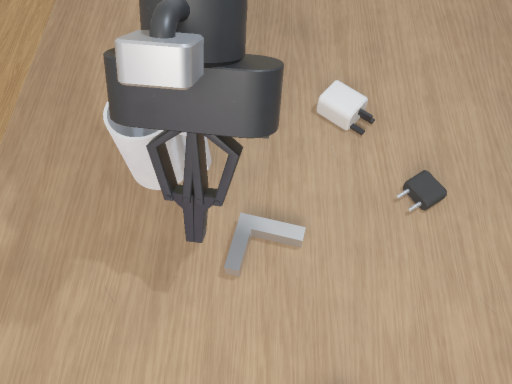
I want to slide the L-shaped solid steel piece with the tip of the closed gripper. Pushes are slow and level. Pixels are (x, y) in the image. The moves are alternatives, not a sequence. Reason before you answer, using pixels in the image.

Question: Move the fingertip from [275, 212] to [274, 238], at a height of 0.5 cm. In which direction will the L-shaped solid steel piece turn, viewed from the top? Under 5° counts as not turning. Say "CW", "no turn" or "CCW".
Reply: Center of mass: [258, 238]
Looking along the push, its line passes 1.8 cm left of the center of mass.
Pushing on the left turns it clockwise.
Answer: CW

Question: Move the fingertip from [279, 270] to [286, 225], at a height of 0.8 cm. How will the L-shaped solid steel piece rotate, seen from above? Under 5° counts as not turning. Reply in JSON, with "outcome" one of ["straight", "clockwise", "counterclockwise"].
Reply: Center of mass: [258, 238]
Looking along the push, its line passes 2.7 cm right of the center of mass.
Pushing on the right turns it counterclockwise.
Answer: {"outcome": "counterclockwise"}

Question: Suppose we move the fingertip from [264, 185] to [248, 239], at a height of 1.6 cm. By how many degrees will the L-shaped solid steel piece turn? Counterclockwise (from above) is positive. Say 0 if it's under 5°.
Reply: Center of mass: [258, 238]
Looking along the push, its line passes 0.9 cm right of the center of mass.
Pushing on the right turns it counterclockwise.
Answer: 19

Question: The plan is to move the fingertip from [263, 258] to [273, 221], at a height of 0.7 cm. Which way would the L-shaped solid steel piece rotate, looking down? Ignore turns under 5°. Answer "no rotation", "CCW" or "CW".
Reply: Center of mass: [258, 238]
Looking along the push, its line passes 1.1 cm right of the center of mass.
Pushing on the right turns it counterclockwise.
Answer: CCW
